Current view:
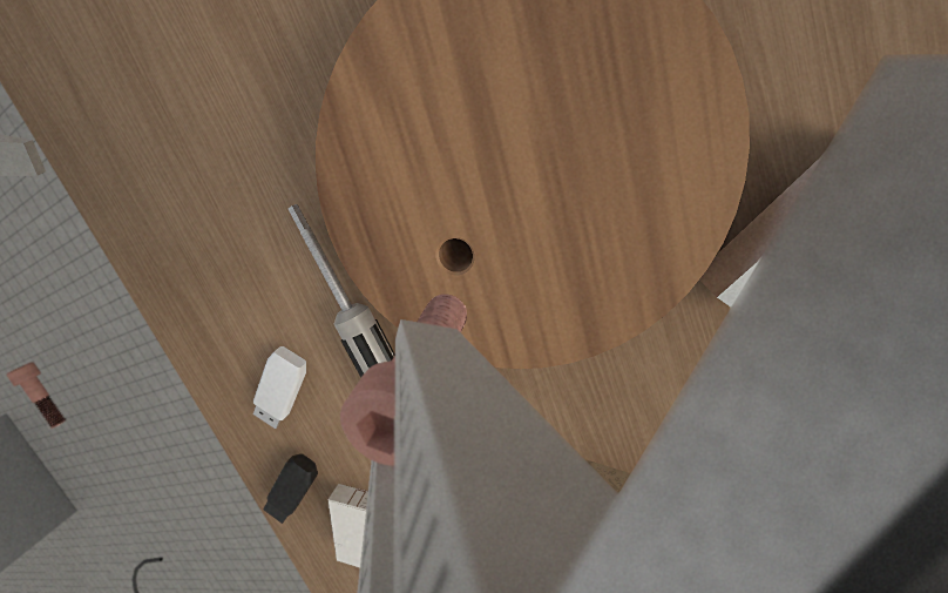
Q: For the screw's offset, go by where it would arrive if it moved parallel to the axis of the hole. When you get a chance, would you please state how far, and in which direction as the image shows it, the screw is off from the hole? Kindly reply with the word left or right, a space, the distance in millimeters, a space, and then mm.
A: right 8 mm
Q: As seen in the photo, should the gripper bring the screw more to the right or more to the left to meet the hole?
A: It should bring it more to the left.
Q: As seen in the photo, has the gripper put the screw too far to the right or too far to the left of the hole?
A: It has put it too far to the right.
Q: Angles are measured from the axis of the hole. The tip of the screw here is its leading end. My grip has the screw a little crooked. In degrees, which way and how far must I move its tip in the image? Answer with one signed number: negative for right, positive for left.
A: -2°
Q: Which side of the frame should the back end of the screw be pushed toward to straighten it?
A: Left
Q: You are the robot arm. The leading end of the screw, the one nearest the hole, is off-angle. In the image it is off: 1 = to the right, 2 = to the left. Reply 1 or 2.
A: 2
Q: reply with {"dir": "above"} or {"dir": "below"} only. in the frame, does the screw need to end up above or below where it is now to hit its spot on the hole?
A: {"dir": "above"}
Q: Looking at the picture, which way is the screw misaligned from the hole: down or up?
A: Down
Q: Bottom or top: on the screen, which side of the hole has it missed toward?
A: bottom
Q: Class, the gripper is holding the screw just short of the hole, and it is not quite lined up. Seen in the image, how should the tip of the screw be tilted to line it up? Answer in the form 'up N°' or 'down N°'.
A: down 3°
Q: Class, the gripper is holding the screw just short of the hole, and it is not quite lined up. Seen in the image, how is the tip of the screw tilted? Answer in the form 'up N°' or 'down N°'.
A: up 3°
